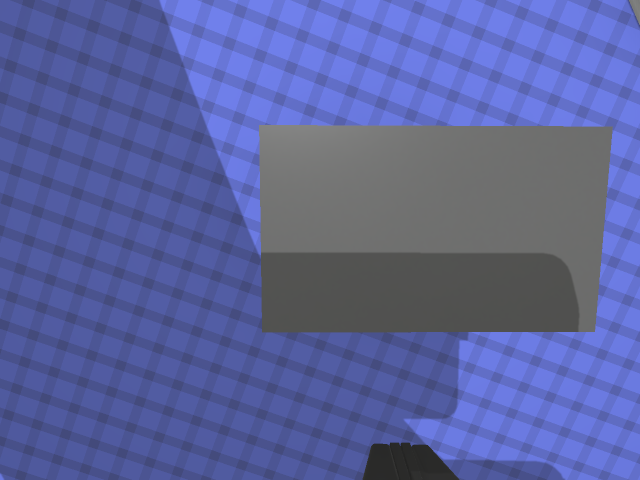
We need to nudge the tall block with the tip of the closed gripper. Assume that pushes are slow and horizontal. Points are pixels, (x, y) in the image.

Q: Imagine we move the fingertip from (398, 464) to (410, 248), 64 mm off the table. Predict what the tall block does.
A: It starts to tip over.
